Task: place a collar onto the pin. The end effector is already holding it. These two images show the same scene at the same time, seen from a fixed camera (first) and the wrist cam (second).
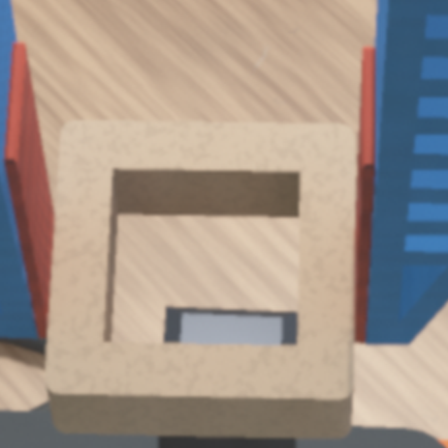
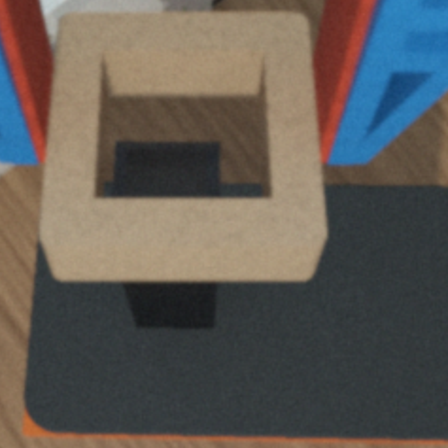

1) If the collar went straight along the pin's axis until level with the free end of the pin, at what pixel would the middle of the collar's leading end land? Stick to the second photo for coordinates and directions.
(184, 192)
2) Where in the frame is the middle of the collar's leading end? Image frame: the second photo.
(183, 163)
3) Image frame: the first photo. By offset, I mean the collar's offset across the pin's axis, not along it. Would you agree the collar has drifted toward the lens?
No
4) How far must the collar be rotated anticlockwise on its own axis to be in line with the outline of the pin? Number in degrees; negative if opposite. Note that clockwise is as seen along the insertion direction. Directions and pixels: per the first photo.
-1
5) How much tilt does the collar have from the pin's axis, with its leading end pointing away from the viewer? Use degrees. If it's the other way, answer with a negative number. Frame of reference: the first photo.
+6
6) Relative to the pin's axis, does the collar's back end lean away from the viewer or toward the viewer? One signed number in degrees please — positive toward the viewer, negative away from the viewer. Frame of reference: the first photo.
+6
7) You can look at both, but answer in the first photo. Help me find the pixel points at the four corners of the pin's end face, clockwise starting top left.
(182, 313), (282, 317), (278, 406), (176, 402)
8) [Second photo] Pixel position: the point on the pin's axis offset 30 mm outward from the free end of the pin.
(156, 90)
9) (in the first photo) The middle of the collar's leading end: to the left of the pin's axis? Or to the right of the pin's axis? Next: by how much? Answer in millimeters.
2 mm left
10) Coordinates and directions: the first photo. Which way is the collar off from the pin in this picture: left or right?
left
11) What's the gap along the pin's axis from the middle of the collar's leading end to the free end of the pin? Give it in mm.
11 mm
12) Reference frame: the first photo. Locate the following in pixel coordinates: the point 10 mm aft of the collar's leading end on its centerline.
(203, 257)
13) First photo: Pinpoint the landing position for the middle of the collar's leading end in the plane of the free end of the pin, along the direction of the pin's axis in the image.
(207, 352)
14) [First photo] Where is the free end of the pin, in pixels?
(229, 359)
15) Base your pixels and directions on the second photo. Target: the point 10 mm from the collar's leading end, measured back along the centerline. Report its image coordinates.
(183, 123)
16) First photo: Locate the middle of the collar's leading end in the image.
(206, 299)
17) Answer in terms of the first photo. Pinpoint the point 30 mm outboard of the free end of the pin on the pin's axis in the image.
(229, 205)
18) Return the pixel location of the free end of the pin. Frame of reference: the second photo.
(165, 186)
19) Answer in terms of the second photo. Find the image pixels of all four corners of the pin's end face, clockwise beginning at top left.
(127, 149), (206, 150), (205, 226), (124, 225)
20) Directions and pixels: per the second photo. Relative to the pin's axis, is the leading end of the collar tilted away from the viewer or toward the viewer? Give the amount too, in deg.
6° toward
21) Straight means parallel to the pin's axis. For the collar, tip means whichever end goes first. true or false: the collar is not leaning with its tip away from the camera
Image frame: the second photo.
true
